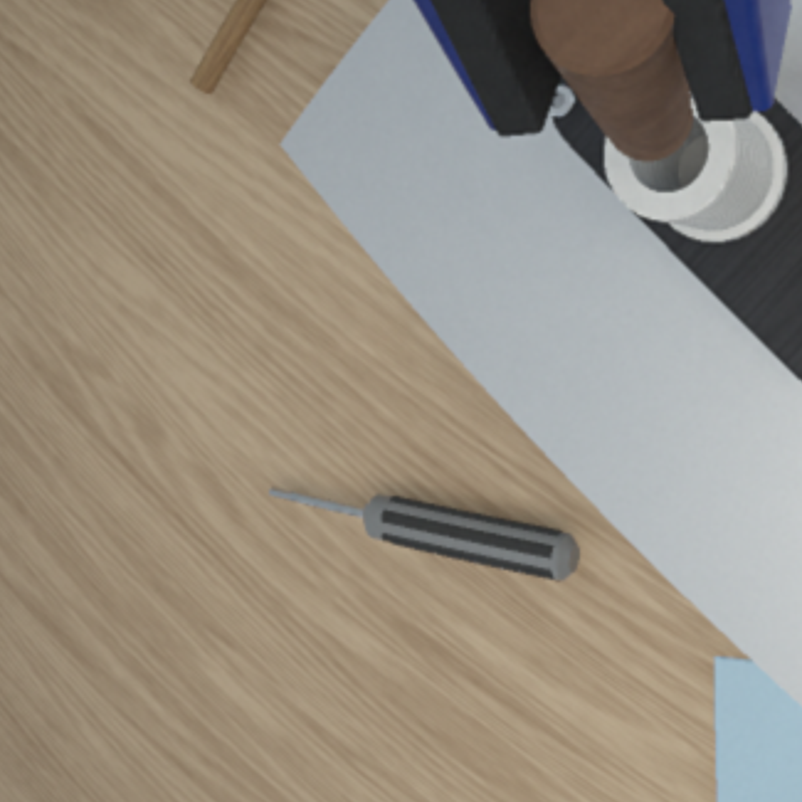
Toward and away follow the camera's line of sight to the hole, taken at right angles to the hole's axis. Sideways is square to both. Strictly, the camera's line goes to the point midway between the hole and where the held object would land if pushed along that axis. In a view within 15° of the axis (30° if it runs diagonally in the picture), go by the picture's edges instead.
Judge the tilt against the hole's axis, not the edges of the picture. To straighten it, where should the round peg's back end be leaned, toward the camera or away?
It should be leaned away from the camera.
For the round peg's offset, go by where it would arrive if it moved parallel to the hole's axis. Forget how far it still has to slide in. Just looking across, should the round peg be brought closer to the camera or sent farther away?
farther away
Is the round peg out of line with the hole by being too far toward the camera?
Yes
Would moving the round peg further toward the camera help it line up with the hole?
No
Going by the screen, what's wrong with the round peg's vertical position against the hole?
It's high
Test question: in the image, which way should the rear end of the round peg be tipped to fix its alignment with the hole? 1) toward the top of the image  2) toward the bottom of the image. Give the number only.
2
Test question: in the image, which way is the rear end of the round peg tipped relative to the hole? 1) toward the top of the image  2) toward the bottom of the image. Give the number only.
1
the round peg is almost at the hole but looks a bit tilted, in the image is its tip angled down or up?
its tip is angled down.
